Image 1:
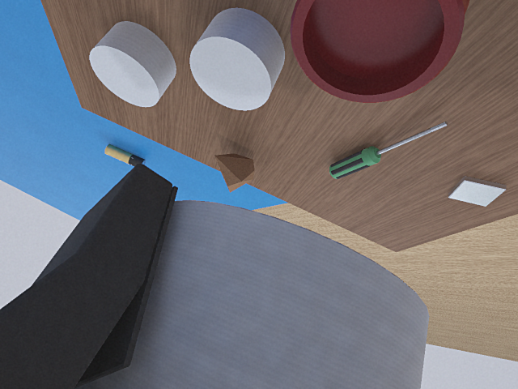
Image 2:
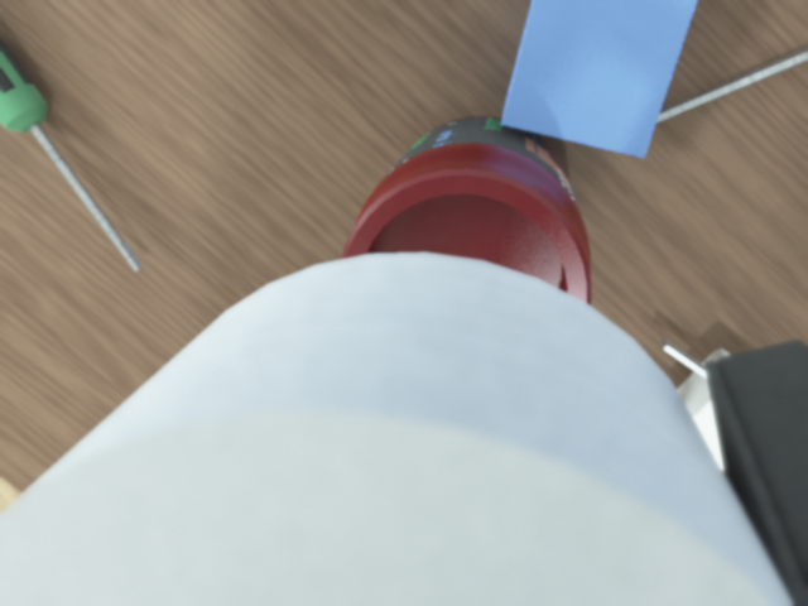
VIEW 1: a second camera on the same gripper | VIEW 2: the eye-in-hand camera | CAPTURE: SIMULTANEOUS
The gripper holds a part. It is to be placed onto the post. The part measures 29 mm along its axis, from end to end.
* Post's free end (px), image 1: (367, 42)
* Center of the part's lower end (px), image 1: (277, 273)
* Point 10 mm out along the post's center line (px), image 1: (361, 62)
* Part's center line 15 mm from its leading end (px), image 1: (250, 349)
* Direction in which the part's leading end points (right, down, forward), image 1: [0.37, -0.82, 0.44]
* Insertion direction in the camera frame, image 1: [0.33, -0.83, 0.45]
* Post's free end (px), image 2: (461, 297)
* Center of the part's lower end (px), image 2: (416, 529)
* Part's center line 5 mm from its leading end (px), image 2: (409, 563)
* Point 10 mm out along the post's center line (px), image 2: (457, 315)
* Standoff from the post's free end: 78.6 mm
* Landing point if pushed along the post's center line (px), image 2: (466, 274)
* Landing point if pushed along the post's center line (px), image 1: (351, 42)
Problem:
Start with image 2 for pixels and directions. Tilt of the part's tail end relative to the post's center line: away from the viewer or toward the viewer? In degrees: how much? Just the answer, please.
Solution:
Toward, 2°
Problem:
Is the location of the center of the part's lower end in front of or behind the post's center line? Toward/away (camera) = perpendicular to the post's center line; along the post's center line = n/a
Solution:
In front
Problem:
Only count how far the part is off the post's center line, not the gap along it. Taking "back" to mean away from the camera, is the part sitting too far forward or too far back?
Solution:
too far forward
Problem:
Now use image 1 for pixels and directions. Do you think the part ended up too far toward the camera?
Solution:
No
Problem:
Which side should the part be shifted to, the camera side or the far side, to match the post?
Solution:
The camera side, 1.1 mm.
